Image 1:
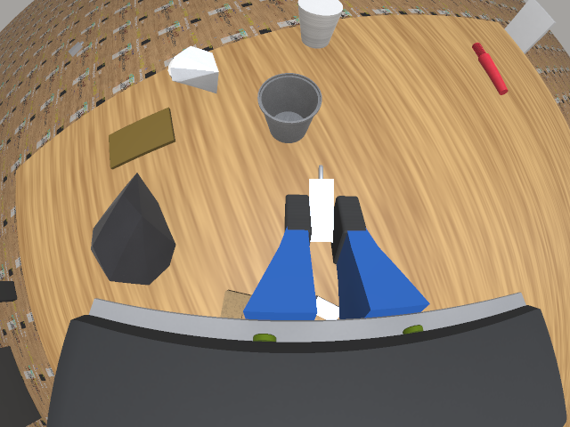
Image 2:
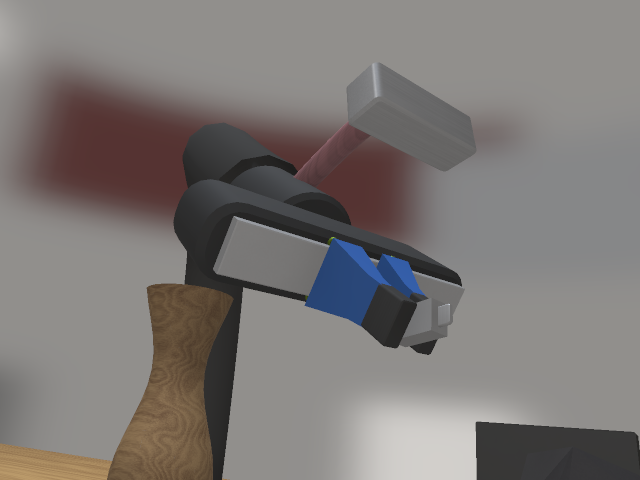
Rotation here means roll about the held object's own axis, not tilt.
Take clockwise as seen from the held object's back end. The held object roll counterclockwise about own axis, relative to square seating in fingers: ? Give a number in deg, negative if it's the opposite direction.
7
